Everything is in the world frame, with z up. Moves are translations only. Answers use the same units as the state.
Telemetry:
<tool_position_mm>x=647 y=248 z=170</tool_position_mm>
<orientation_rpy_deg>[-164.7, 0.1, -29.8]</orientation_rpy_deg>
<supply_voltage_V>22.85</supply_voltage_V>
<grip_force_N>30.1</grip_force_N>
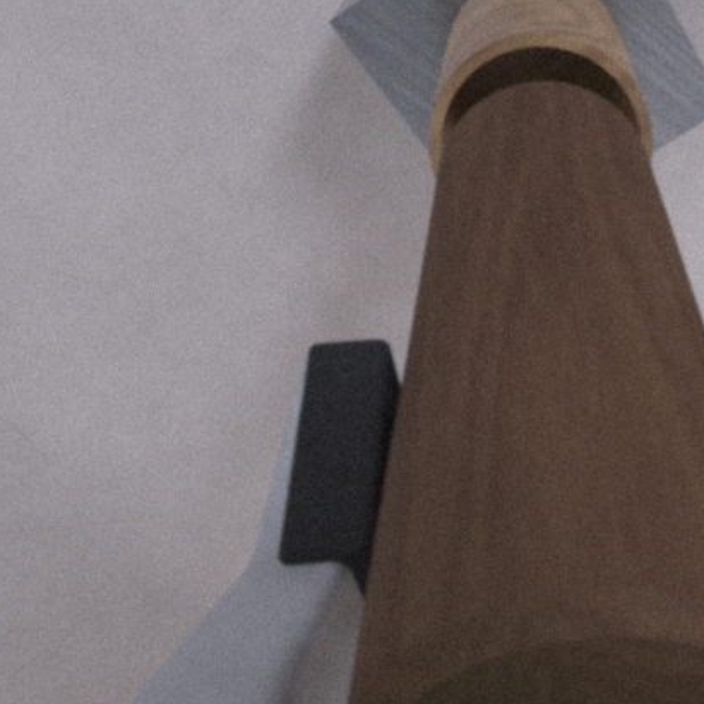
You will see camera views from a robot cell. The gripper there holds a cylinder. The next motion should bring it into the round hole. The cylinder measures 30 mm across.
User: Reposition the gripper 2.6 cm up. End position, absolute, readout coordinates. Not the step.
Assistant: x=647 y=248 z=196

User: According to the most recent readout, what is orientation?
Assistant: [-164.7, 0.1, -29.8]
